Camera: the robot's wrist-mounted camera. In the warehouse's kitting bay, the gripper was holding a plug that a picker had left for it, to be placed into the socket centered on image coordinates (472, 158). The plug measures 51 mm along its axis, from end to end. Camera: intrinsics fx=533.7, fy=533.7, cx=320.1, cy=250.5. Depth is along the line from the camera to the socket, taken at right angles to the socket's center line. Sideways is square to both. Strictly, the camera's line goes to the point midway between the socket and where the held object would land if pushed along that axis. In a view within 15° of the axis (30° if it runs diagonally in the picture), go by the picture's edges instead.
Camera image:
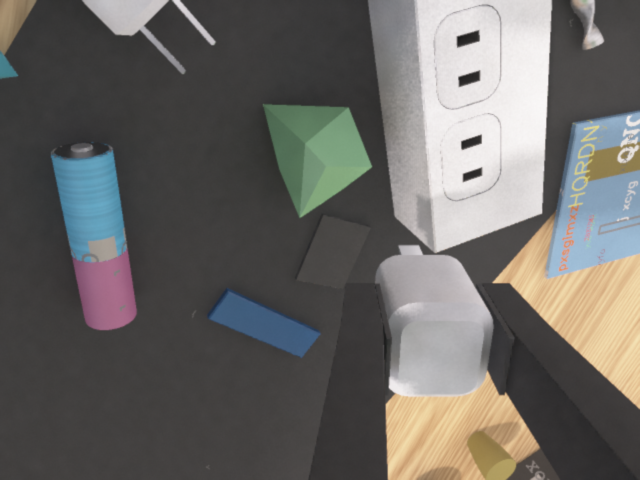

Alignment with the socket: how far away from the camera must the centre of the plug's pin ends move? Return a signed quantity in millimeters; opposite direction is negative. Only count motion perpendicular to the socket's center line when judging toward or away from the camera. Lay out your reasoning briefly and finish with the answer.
Tip at (407, 266), socket at (472, 158)
Gap along the axis ≈ 27.8 mm
Pushed straight in, it lands at (370, 228)
Its miss has a component of 36.2 px closer to the camera
Scale that way ≈ 2.21 px/mm
Offset = 36.2 / 2.21 = 16.4 mm
Answer: 16.4
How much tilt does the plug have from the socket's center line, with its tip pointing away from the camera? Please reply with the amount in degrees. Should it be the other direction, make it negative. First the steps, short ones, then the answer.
Tip at (407, 266)
50 mm back along its center line: (439, 357)
If it were straight, that would be at (504, 367)
The difference has a component of 45.7 px closer to the camera
At about 2.82 px/mm, that's 45.7 / 2.82 = 16.2 mm
Its back end leans asin(16.2 / 50) = 19° that way, so its tip points farther from the camera
Answer: 19
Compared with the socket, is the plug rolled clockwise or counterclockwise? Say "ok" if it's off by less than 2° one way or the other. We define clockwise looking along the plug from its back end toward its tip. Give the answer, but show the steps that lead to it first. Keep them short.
Across its tip, its midline runs from (397, 266) to (417, 266)
Matched to the socket, that would run from (397, 267) to (416, 264)
So it's rolled about 12° clockwise
Answer: Clockwise
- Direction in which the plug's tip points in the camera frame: [0.00, -0.39, 0.92]
